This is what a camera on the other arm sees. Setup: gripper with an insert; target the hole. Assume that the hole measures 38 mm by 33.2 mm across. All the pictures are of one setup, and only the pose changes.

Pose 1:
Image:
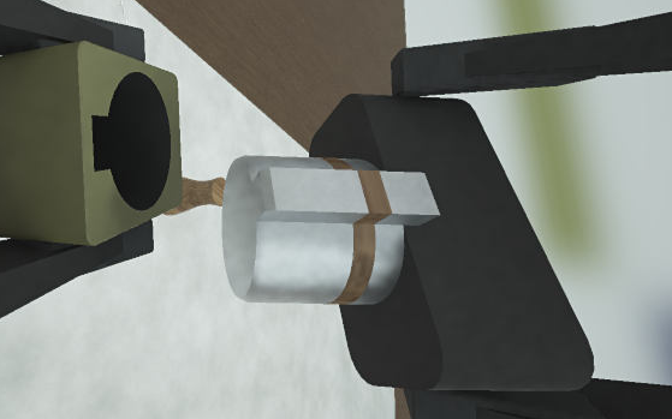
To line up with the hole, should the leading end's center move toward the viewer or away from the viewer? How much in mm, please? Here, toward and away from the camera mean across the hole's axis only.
Away, 0.2 mm

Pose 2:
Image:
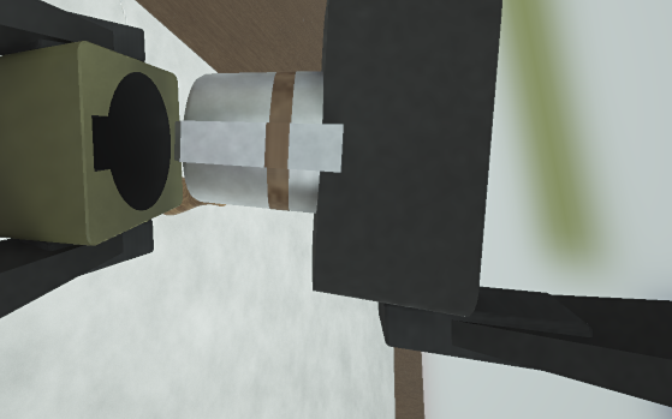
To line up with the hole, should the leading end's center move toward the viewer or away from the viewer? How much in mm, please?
Toward, 4.9 mm

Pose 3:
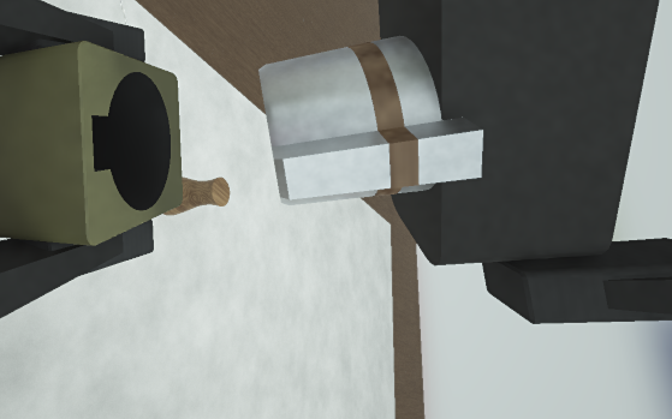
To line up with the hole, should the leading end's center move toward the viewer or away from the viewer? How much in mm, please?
Toward, 2.3 mm

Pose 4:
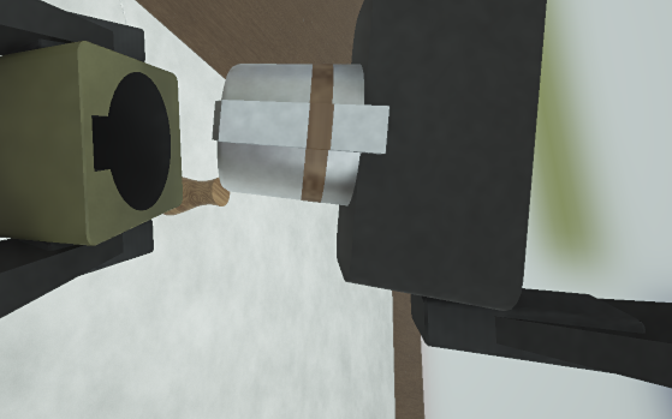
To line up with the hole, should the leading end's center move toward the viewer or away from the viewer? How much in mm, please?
Toward, 8.0 mm

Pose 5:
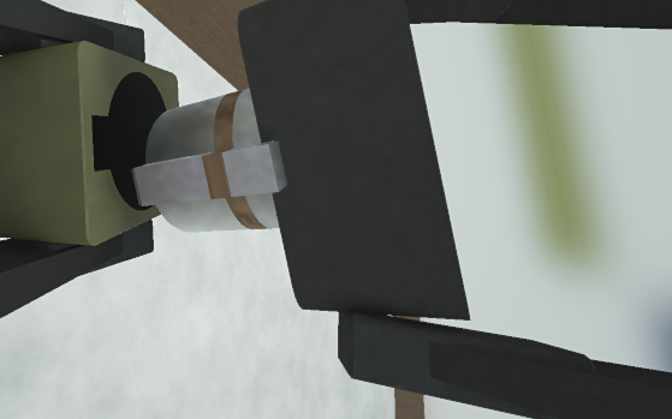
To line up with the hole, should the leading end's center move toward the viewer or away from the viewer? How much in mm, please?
Toward, 5.3 mm

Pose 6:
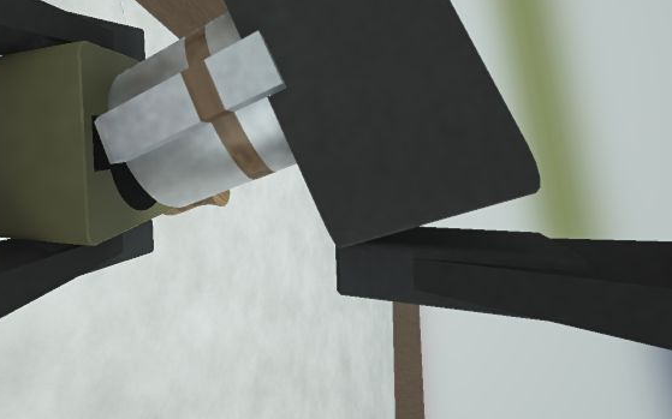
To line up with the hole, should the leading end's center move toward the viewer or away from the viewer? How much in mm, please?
Away, 10.3 mm

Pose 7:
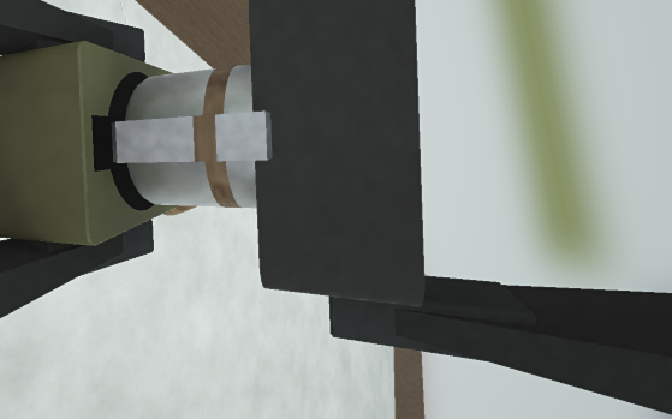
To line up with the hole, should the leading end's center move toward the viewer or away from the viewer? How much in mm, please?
0.0 mm

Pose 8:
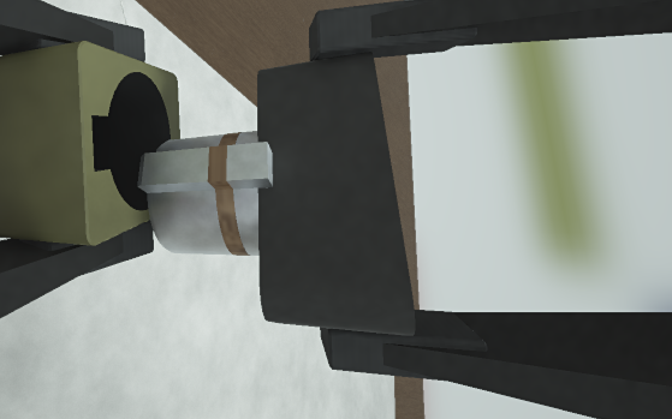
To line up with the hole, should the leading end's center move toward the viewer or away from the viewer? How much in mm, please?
Toward, 14.1 mm
